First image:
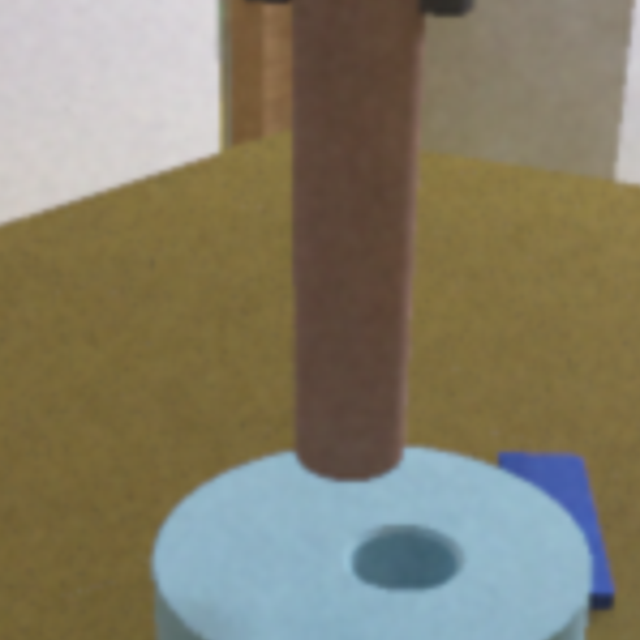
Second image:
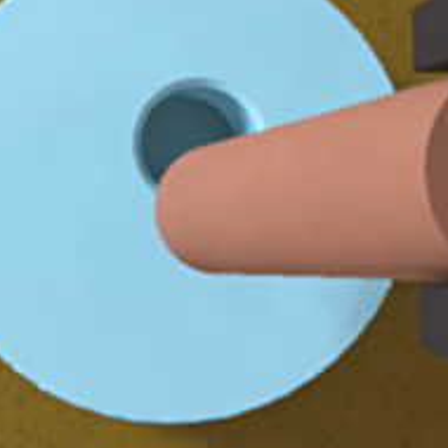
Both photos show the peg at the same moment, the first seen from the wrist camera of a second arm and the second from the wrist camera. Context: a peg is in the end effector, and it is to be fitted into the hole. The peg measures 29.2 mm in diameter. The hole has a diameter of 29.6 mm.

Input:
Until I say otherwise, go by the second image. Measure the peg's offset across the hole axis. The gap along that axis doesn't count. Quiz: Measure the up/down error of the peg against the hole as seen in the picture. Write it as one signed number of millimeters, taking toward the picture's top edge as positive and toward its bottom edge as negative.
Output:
-16 mm
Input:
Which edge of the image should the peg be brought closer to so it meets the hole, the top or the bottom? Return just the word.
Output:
top
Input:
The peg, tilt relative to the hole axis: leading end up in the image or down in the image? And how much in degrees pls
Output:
Down, 2°
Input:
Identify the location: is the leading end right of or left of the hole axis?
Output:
Left
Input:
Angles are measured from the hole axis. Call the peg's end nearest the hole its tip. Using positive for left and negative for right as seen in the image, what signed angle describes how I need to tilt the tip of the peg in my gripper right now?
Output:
-7°
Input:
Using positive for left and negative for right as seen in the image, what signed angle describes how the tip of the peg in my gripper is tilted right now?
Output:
7°
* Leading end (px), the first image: (349, 450)
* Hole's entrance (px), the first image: (403, 556)
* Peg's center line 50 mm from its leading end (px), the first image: (353, 283)
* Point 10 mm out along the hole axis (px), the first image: (405, 524)
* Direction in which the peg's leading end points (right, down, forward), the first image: [-0.05, 0.87, 0.50]
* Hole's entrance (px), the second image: (201, 144)
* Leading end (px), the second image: (219, 209)
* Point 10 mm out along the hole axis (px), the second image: (209, 142)
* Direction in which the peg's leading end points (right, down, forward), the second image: [-0.48, 0.04, 0.88]
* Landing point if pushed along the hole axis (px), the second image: (196, 210)
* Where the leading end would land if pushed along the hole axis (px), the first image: (347, 544)
